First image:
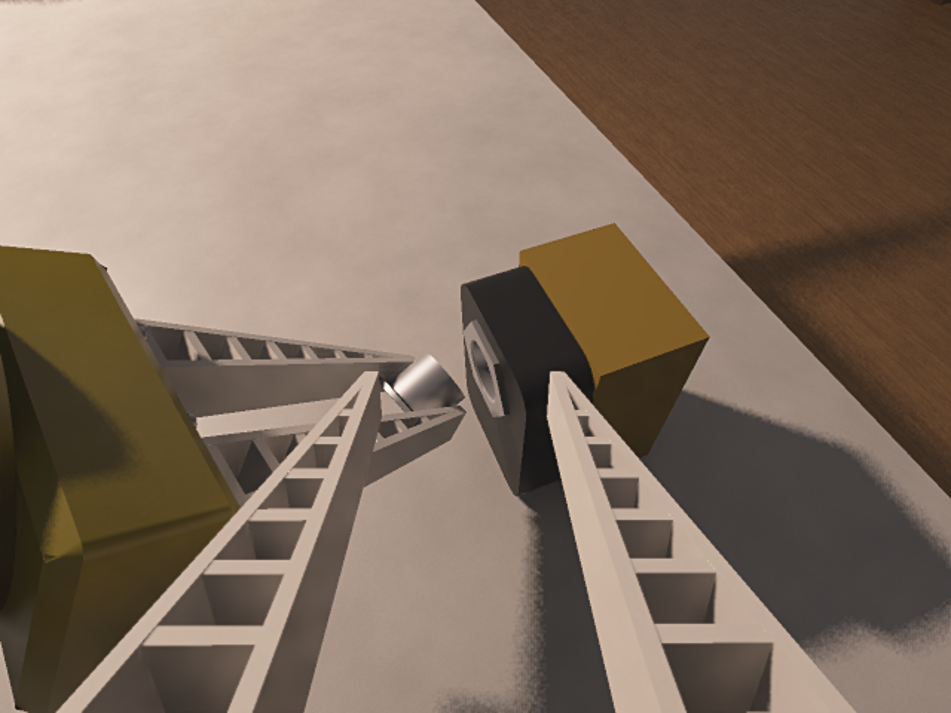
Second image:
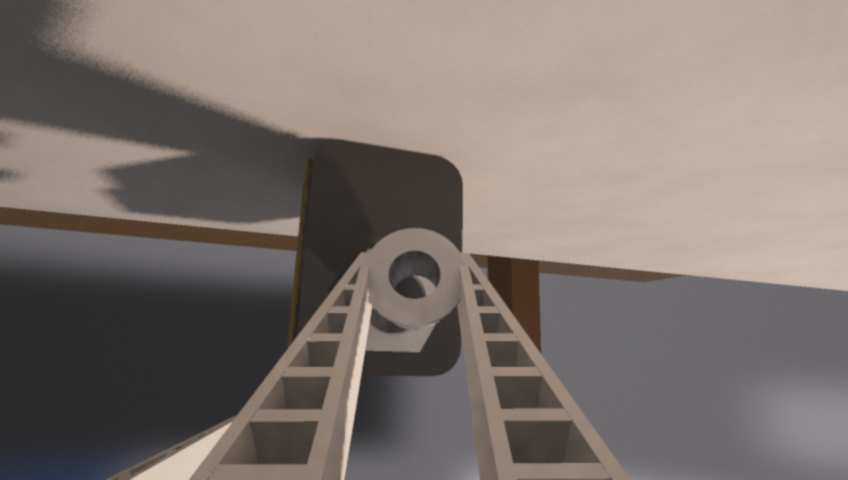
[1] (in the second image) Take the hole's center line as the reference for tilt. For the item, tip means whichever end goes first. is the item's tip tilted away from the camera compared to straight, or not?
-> yes

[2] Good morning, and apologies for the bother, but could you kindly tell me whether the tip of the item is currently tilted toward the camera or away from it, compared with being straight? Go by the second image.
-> Away

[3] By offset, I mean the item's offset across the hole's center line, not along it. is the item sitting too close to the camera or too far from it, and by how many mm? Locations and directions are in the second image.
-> too far from the camera, 3.8 mm

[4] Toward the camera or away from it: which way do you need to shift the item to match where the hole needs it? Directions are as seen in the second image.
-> Toward

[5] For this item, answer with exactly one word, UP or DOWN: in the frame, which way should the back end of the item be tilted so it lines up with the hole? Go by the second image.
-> DOWN

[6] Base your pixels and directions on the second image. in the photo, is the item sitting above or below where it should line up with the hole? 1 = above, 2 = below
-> 2

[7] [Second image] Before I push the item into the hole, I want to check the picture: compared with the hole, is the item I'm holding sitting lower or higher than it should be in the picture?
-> lower
